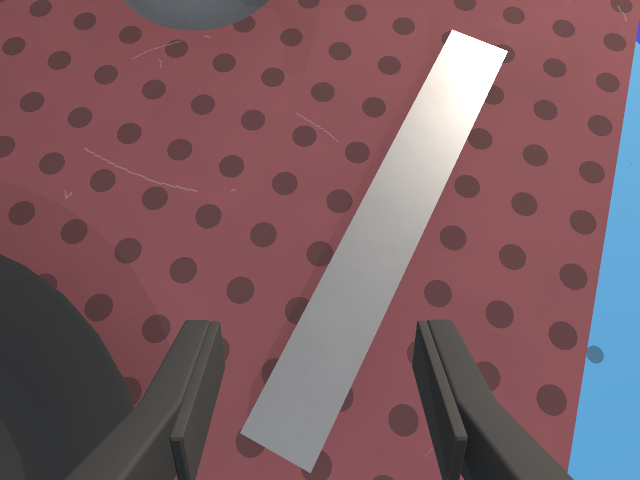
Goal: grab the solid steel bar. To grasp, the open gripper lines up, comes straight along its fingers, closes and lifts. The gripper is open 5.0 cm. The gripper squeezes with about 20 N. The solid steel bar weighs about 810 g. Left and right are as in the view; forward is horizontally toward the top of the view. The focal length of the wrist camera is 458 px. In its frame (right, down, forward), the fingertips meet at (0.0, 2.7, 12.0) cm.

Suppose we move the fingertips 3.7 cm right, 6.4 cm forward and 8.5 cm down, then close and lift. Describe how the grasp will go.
A finger hits the solid steel bar on the way in.

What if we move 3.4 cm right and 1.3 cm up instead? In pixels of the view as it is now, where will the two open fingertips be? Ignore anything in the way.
(356, 337) and (568, 337)

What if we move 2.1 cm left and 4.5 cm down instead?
(187, 357) and (328, 357)
